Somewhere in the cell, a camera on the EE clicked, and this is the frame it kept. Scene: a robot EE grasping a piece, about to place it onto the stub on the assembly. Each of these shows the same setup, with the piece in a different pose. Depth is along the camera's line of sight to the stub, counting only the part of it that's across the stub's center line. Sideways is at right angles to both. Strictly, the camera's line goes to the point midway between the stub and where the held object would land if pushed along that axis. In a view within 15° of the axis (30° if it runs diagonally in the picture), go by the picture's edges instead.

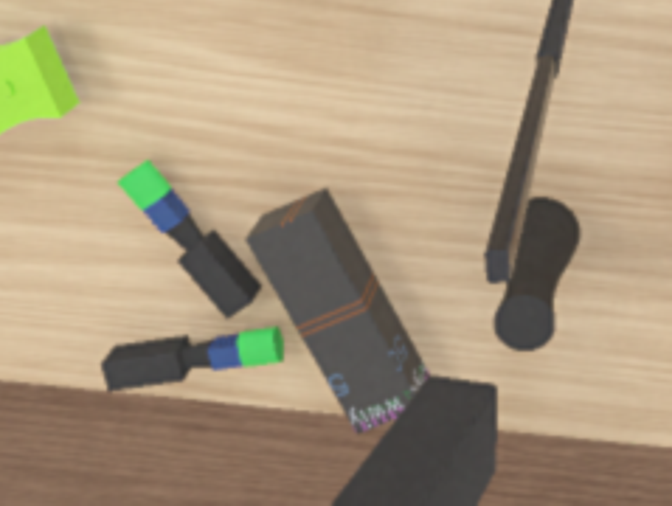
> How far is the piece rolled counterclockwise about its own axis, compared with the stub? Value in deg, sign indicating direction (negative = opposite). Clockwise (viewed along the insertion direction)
-3.1
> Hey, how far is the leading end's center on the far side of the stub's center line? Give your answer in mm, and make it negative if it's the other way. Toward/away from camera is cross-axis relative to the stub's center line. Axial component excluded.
1.5
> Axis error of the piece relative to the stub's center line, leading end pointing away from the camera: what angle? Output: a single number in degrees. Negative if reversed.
6.8
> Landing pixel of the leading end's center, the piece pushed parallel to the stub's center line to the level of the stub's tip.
[497, 276]
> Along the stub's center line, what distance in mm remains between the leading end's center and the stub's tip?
27.4 mm

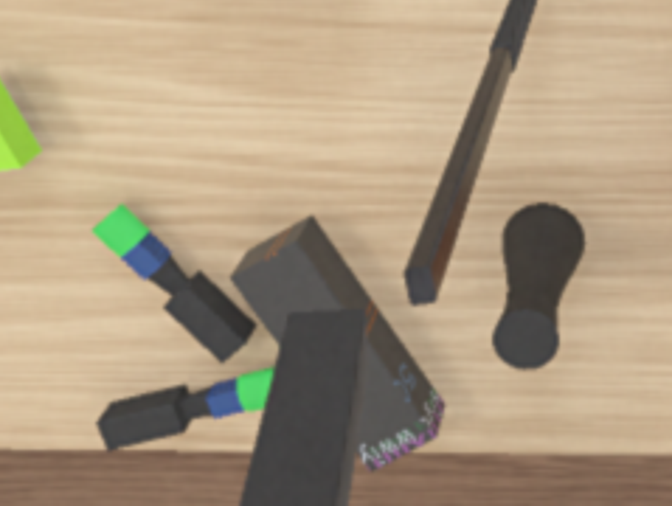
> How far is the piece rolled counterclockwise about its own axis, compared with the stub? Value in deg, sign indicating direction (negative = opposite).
-13.2
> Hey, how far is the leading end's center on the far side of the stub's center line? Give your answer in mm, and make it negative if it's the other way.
3.9
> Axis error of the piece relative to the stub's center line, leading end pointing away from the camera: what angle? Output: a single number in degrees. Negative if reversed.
-4.2
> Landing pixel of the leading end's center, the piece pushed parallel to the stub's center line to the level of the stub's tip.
[353, 290]
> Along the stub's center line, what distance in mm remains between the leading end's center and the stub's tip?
9.8 mm

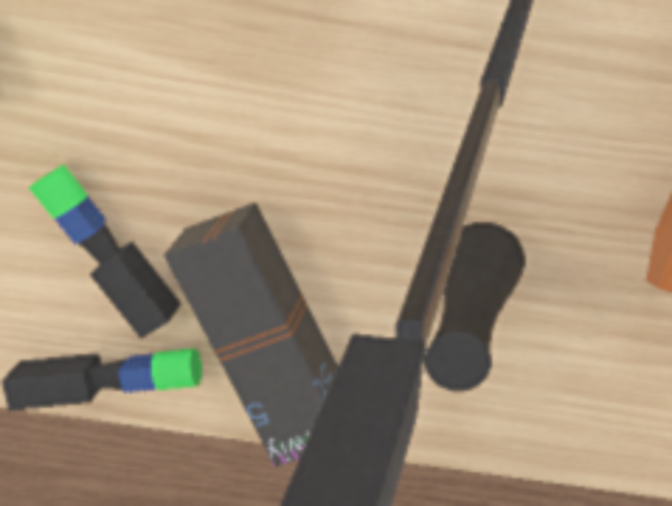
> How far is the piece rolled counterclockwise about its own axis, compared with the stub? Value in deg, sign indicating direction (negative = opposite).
-8.1
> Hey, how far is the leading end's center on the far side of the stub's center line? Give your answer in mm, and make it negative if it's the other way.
-1.4
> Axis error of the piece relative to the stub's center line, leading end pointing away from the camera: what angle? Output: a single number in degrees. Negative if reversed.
0.0
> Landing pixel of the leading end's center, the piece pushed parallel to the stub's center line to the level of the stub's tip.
[401, 326]
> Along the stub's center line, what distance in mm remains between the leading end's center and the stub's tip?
8.4 mm

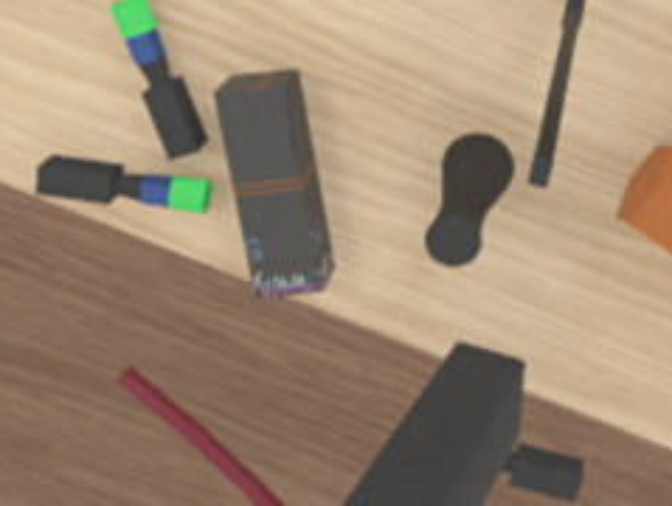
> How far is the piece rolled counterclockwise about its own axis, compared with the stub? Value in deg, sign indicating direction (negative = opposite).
9.2
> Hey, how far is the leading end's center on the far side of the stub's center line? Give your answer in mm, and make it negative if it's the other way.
-2.0
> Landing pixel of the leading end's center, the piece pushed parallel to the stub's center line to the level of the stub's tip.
[537, 160]
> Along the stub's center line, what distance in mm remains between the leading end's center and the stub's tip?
52.1 mm

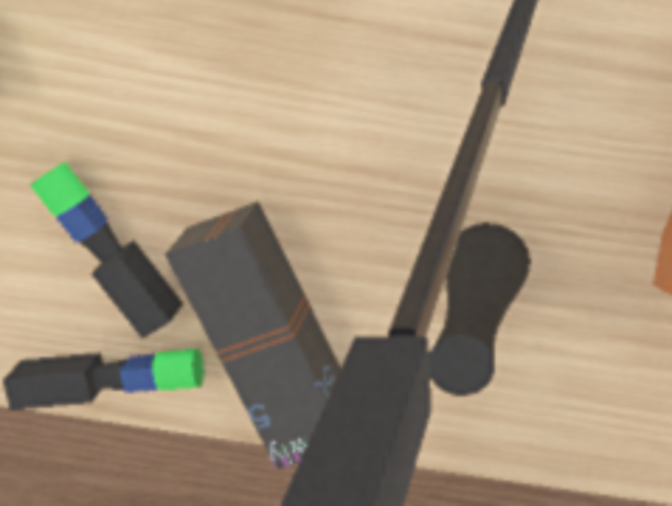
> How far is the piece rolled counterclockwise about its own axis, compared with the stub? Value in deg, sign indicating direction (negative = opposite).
0.0
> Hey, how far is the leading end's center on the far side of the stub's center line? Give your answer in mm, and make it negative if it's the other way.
0.0
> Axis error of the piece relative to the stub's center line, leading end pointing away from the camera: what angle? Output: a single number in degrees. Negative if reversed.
-0.5
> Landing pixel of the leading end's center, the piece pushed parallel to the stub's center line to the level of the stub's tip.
[402, 347]
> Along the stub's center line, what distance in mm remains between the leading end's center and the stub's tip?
4.3 mm

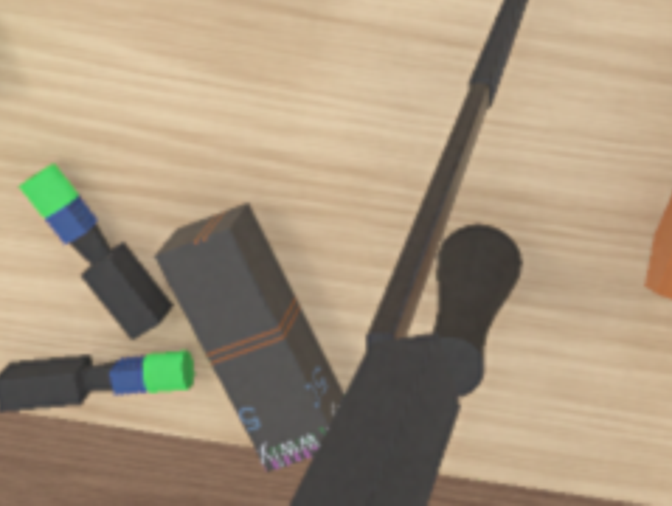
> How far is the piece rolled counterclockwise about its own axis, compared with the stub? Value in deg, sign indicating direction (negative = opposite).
13.6
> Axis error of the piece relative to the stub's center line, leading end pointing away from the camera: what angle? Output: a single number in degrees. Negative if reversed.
-1.4
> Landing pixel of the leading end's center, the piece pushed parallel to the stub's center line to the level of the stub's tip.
[421, 356]
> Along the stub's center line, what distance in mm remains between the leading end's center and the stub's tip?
3.1 mm
